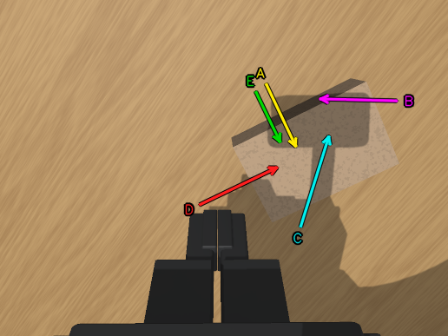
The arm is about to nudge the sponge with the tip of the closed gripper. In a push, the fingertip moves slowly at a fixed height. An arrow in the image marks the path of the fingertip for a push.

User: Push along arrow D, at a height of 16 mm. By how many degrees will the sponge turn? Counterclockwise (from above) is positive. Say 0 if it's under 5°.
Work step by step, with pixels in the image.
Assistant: The push goes from (200, 204) to (276, 167).
In the image, it goes mostly right.
The center of mass is at (311, 149).
The push's line passes through the center of mass.
Pushing right, through the center of mass, slides it with almost no turn.
Answer: 0
